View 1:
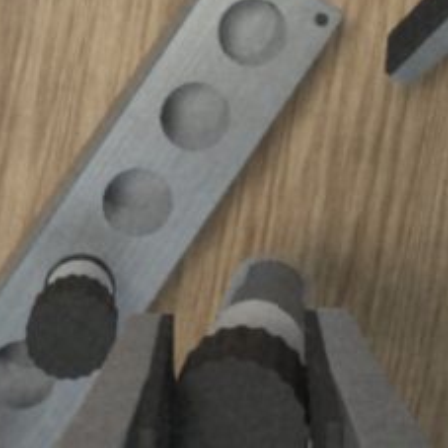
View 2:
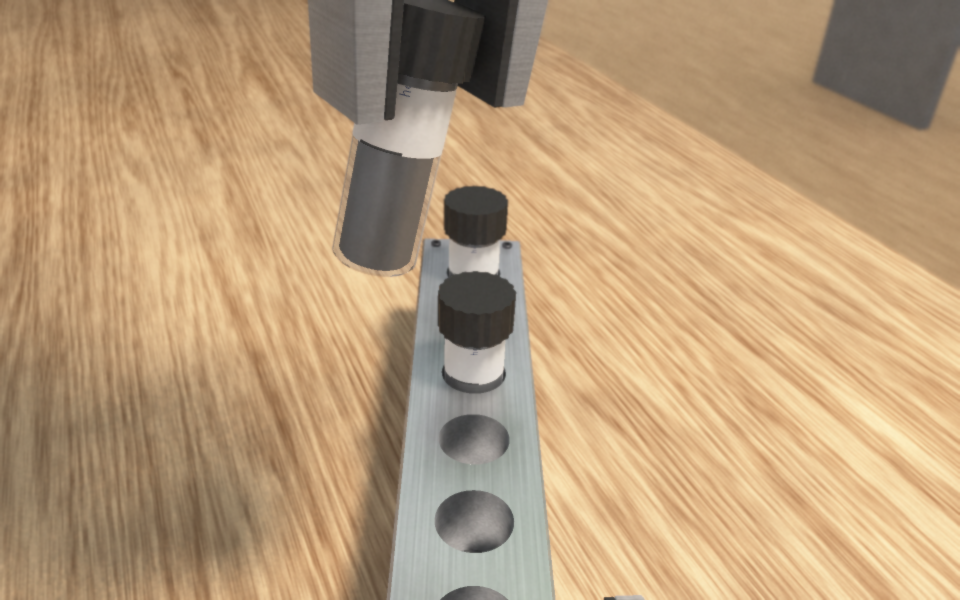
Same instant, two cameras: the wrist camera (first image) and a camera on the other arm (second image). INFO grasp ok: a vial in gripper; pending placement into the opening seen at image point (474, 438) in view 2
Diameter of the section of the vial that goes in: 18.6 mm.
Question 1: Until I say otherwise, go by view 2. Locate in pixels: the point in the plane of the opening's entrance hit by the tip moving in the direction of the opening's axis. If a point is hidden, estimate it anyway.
x=383, y=481
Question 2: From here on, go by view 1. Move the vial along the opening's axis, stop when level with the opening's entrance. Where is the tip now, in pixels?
x=239, y=197
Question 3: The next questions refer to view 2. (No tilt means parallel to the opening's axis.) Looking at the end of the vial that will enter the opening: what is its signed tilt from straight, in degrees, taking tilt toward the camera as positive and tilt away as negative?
7°
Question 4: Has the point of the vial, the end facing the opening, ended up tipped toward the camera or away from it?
Toward the camera
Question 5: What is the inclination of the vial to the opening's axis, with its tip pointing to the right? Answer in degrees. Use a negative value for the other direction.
-12
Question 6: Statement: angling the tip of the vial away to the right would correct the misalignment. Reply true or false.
true
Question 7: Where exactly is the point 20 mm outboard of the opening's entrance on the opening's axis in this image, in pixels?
x=476, y=384
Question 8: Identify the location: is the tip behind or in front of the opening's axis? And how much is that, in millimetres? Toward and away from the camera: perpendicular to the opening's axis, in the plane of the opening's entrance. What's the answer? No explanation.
16.0 mm in front
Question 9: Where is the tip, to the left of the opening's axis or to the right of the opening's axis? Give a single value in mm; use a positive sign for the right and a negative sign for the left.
-24.9
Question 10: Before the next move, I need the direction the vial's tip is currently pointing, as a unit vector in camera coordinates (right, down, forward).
[-0.24, 0.87, 0.43]
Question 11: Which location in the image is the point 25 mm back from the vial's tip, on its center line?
x=396, y=150
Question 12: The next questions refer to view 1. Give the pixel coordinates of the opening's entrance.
x=137, y=202
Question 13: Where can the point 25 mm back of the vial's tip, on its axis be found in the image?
x=258, y=344
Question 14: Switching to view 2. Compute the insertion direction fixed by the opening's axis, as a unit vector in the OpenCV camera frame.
[-0.04, 0.83, 0.56]
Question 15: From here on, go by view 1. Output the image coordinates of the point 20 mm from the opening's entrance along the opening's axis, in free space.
x=137, y=225
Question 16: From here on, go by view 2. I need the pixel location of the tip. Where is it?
x=373, y=258
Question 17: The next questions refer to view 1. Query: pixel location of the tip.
x=272, y=292
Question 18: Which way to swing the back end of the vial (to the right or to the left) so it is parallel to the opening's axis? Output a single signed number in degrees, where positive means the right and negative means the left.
14
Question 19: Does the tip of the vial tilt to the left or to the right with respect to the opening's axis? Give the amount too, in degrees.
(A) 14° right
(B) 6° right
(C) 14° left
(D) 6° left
A
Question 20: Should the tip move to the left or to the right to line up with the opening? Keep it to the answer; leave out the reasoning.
Left
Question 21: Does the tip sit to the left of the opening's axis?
No
